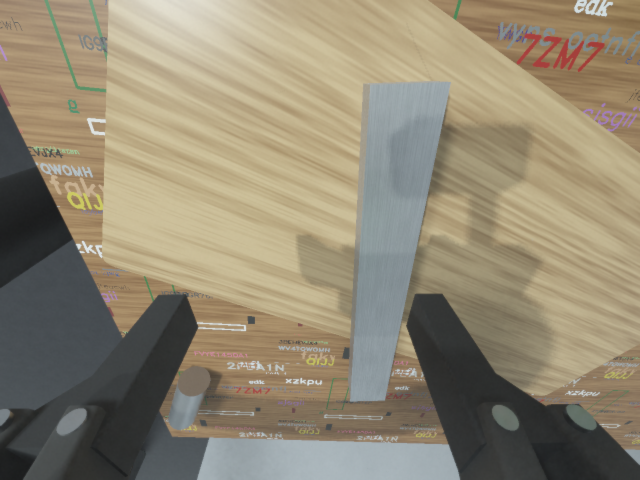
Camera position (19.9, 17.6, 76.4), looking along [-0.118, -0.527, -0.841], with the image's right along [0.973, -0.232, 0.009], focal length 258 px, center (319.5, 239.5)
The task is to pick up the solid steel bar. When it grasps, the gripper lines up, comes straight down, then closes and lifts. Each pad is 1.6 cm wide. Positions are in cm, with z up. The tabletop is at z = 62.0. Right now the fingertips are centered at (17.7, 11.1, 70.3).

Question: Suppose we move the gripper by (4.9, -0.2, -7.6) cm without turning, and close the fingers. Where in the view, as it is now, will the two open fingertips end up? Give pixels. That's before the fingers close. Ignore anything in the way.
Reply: (327, 196) and (456, 196)

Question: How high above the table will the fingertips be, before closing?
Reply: 0.7 cm

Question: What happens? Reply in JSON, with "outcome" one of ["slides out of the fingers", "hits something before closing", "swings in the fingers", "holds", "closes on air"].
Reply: {"outcome": "swings in the fingers"}

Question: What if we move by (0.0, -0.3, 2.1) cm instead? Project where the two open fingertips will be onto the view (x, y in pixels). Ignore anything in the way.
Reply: (168, 377) and (432, 375)

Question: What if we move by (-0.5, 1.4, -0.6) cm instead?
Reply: (165, 273) and (387, 272)

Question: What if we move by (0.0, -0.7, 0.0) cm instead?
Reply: (202, 325) and (411, 324)

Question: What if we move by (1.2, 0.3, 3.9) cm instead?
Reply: (163, 440) and (525, 437)
